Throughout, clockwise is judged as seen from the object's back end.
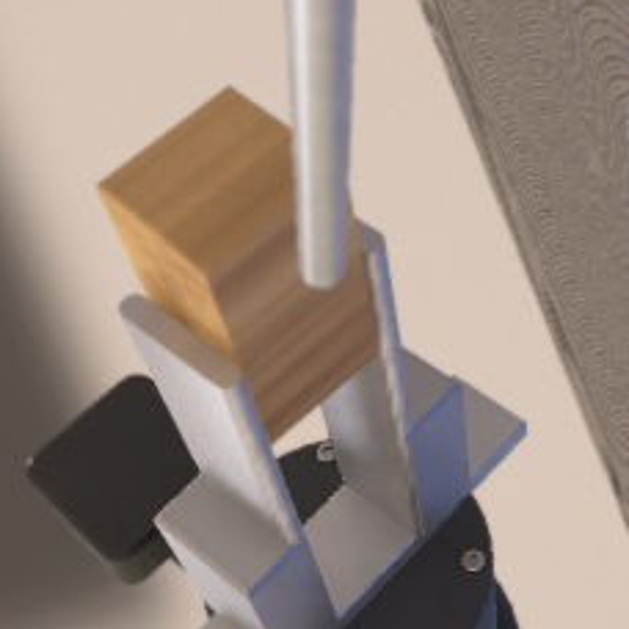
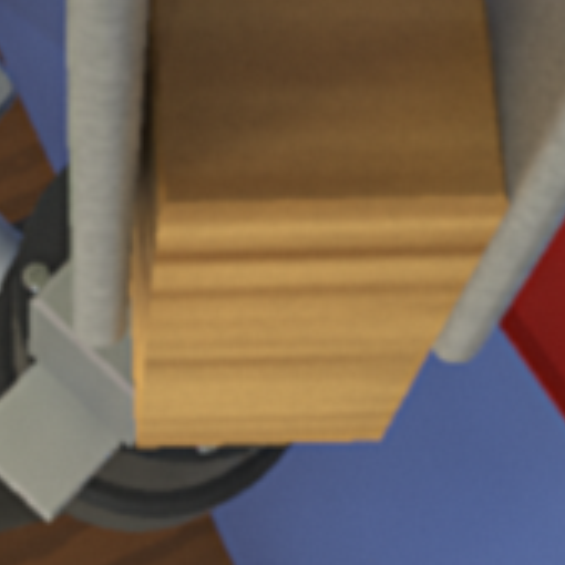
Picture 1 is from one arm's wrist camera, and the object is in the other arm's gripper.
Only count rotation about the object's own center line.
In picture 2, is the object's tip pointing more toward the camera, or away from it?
Away

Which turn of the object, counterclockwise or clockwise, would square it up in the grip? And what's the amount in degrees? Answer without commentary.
Clockwise, 4 degrees

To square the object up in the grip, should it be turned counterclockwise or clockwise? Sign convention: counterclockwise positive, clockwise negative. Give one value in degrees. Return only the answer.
-4
